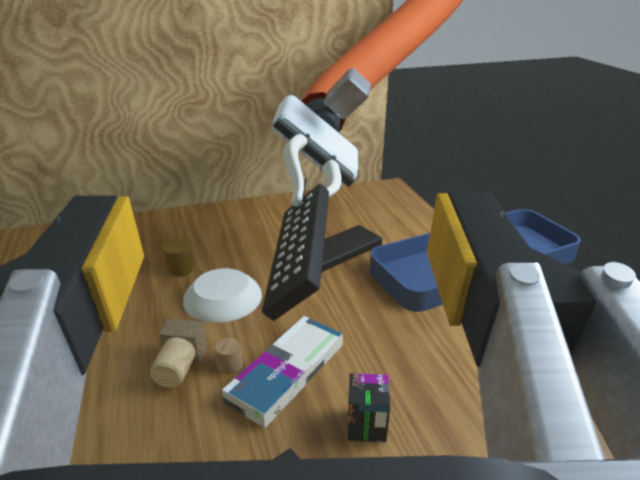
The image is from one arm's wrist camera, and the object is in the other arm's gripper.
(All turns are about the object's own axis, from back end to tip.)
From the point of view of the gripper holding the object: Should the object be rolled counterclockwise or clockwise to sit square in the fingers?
clockwise

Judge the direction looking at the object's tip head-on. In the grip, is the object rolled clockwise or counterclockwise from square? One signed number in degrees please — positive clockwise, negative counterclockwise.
6

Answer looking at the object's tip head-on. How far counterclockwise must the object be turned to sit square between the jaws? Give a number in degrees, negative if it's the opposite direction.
6

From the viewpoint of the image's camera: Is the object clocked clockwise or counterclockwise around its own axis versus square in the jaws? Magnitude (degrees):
6° clockwise
